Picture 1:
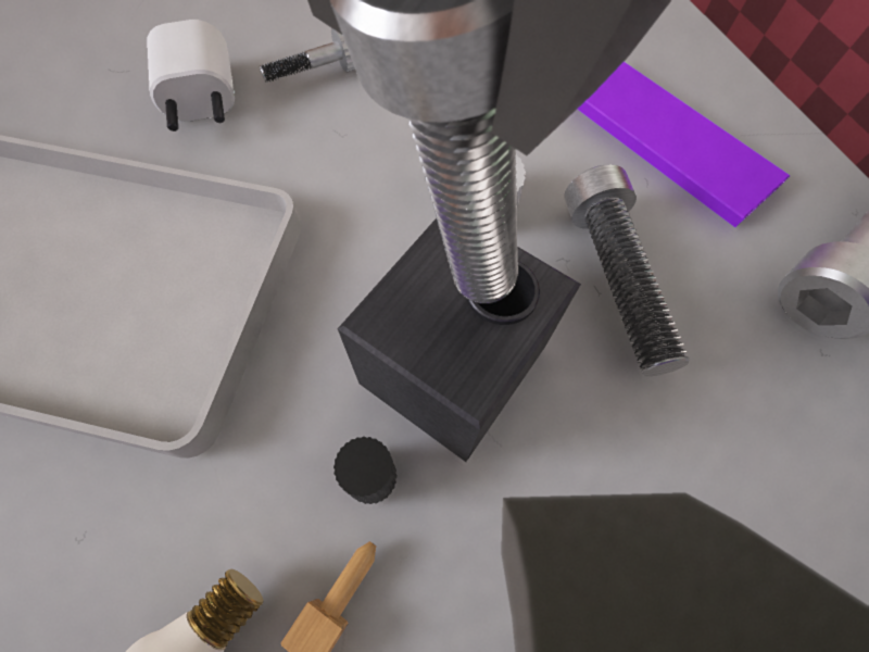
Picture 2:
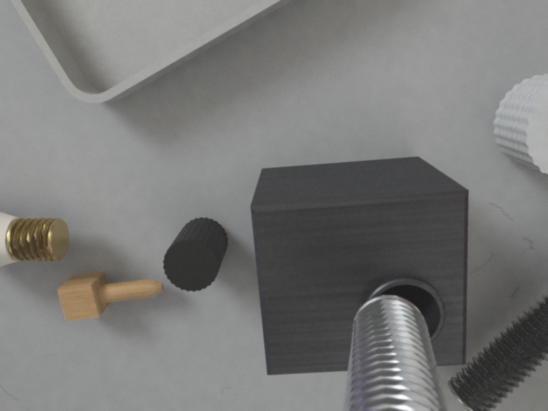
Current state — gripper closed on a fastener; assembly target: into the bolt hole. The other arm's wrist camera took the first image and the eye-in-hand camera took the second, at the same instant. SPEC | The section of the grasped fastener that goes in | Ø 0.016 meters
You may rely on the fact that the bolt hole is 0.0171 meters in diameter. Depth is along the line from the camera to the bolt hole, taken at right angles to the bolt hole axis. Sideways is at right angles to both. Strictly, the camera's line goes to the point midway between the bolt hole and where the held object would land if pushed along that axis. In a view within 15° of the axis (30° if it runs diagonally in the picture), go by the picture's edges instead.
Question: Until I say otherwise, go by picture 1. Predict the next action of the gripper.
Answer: Swing the fastener's rear end 9° right and 6° to the far side, pivoting on its tip. Shift the fastener 5.2 mm right and 3.9 mm to the far side. Then guide it straight in.
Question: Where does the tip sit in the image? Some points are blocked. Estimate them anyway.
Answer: (485, 275)
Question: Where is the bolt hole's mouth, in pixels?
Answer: (503, 287)
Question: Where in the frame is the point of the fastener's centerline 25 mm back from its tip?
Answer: (477, 220)
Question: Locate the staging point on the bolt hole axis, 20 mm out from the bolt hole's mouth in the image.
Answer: (515, 246)
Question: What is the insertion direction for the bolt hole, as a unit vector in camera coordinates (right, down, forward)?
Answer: [-0.01, 0.42, 0.91]
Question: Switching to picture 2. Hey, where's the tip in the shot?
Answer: (389, 327)
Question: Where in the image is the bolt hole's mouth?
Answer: (404, 317)
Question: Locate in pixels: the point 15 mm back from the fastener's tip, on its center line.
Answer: (391, 359)
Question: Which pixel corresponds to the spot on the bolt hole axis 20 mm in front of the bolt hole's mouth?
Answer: (425, 364)
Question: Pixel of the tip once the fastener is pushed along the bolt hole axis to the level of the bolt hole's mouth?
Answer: (381, 305)
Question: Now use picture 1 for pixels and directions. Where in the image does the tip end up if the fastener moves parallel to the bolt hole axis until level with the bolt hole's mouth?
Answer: (481, 295)
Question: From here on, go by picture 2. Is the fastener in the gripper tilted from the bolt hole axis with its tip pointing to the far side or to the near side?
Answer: Far side
